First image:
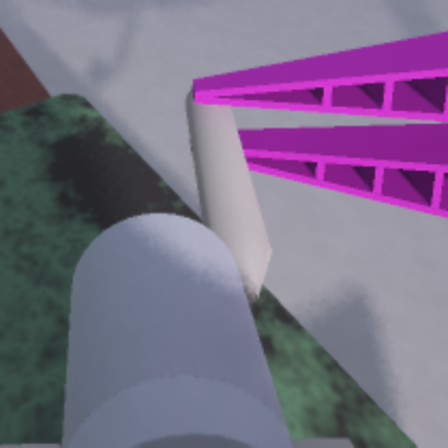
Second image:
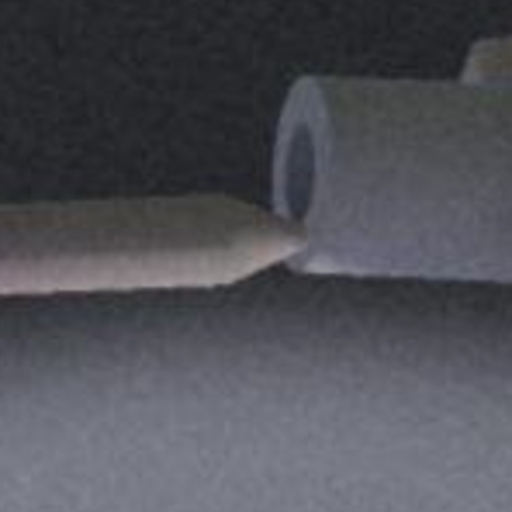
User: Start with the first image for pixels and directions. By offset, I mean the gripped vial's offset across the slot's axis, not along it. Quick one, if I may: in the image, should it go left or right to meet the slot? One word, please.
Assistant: left
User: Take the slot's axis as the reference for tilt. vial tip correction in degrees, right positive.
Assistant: 4
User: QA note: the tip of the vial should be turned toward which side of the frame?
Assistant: Right
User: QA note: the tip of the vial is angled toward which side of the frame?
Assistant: Left
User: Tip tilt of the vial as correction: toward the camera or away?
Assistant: As correction, the tip should be tilted 4° toward the camera.
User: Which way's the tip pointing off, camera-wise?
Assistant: Away from the camera.
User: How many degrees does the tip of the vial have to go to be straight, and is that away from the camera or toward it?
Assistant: 4°, toward the camera
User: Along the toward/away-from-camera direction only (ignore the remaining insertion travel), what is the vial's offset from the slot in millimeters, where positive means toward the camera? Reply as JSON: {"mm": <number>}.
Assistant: {"mm": -6.0}
